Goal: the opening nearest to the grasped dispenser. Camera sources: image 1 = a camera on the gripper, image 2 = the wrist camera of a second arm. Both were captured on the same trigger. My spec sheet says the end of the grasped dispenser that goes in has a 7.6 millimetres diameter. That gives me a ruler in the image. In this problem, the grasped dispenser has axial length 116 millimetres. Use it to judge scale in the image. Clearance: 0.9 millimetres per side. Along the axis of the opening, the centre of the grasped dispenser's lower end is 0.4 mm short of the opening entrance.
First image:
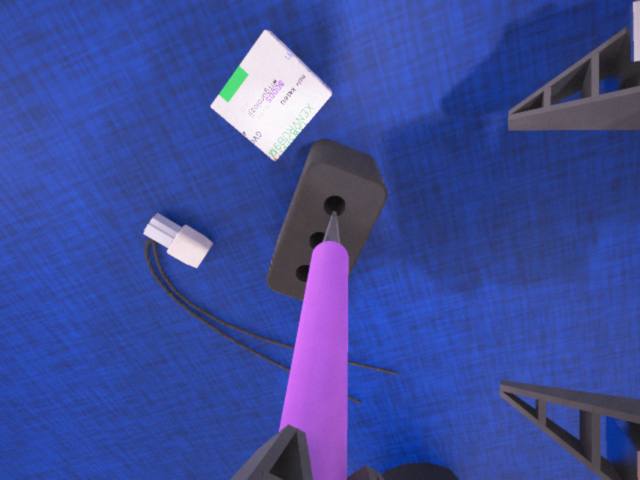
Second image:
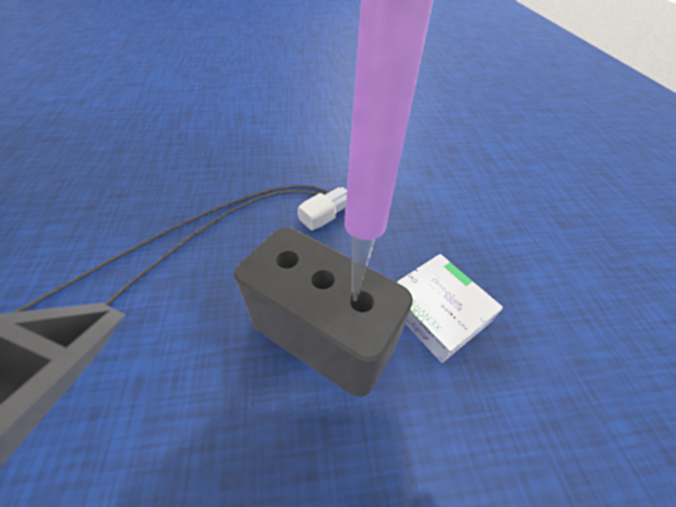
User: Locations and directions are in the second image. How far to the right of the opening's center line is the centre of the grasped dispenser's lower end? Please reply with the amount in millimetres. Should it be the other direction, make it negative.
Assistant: -3
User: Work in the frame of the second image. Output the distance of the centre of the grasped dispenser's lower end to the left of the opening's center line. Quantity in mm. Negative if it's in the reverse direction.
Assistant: 3
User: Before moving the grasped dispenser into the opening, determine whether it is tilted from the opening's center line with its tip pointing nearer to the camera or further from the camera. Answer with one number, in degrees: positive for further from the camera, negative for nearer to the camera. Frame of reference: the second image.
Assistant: -2.4
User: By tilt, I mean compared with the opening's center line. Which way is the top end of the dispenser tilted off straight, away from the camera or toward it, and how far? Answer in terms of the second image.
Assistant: Away from the camera, 2.4 degrees
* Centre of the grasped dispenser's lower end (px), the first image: [334, 212]
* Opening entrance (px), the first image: [334, 206]
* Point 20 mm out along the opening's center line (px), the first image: [335, 226]
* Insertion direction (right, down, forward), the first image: [0.03, -0.45, 0.89]
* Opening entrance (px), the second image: [361, 301]
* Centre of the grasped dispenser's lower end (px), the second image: [354, 299]
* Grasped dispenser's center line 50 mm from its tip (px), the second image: [370, 190]
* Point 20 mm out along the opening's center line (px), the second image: [367, 269]
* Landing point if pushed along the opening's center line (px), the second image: [354, 299]
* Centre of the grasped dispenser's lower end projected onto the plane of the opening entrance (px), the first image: [334, 212]
